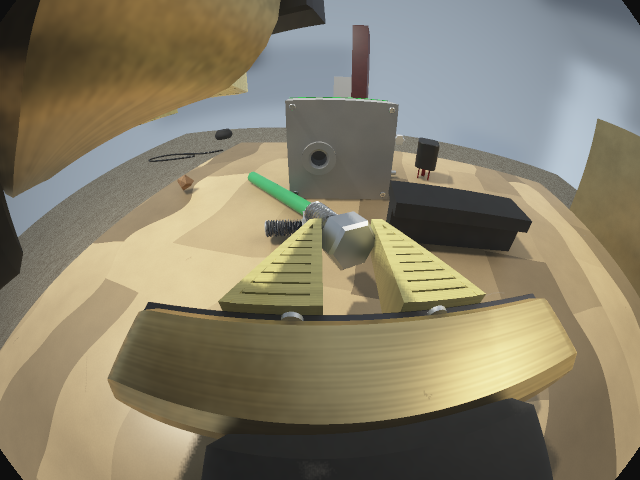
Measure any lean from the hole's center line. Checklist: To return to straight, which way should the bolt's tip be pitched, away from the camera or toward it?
The tip should be pitched 8° toward the camera.
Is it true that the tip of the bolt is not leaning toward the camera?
Yes
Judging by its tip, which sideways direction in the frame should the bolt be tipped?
Right
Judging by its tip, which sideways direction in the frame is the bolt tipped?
Left
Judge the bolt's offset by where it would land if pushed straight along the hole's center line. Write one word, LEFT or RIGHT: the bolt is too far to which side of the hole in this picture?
LEFT
